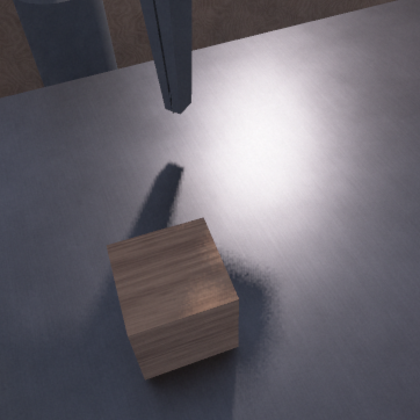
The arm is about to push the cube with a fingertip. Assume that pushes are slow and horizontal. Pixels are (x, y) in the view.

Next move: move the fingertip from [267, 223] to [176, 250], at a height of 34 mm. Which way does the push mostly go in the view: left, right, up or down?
left

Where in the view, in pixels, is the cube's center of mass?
[174, 297]

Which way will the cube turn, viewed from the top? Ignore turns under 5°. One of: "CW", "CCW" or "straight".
CCW
